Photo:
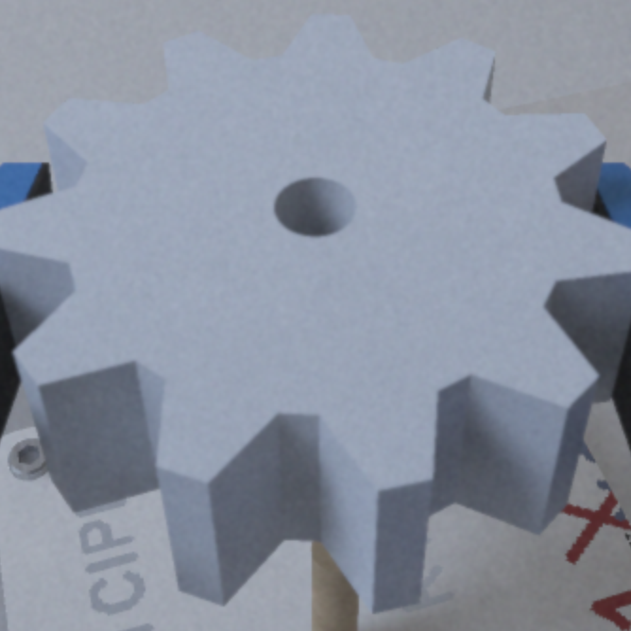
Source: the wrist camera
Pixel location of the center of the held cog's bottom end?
(317, 338)

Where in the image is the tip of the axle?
(336, 548)

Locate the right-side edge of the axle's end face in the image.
(361, 548)

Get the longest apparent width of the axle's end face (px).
50

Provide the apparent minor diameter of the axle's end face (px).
46

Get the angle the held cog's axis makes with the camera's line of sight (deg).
38

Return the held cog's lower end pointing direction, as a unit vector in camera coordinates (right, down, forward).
[0.01, 0.74, 0.67]

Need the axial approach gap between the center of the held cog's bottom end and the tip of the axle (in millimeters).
36.3

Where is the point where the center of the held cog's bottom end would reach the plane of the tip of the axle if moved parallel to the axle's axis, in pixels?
(317, 561)

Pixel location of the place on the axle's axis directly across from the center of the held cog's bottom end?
(340, 324)

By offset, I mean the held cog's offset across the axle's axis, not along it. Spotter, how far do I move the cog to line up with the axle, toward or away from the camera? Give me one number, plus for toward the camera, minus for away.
-1.4 mm

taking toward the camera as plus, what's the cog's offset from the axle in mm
+1.4 mm

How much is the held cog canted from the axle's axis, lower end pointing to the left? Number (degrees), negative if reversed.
0

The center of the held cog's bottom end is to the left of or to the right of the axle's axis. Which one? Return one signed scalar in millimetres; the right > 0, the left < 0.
-1.9

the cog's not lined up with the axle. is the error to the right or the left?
to the left
